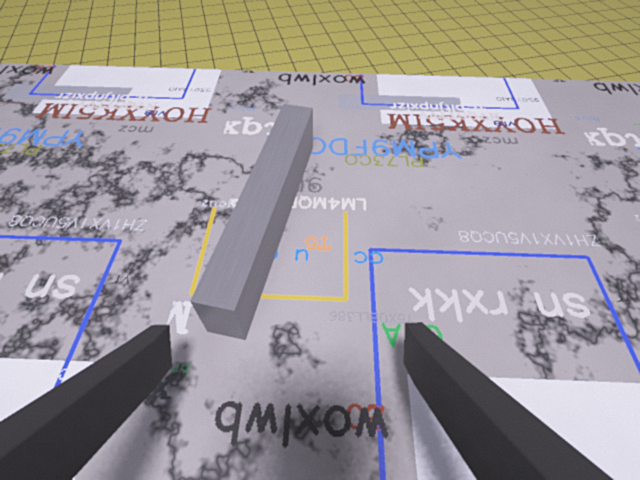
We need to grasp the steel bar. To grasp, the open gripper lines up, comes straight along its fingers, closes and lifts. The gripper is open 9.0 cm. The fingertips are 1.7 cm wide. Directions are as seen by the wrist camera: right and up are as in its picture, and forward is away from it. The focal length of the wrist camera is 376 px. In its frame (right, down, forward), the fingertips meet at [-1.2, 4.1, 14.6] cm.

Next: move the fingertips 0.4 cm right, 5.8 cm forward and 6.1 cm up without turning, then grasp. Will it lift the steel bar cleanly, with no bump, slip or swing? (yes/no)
yes

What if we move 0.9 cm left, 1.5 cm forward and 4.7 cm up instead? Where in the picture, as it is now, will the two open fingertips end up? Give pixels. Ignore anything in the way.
[164, 225] and [376, 224]

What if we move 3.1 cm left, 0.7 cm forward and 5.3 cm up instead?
[101, 209] and [324, 208]

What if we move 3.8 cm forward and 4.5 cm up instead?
[201, 232] and [386, 231]

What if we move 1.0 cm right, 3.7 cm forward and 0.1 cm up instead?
[221, 322] and [407, 320]

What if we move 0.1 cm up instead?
[171, 342] and [404, 340]

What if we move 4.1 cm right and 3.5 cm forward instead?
[285, 325] and [472, 323]
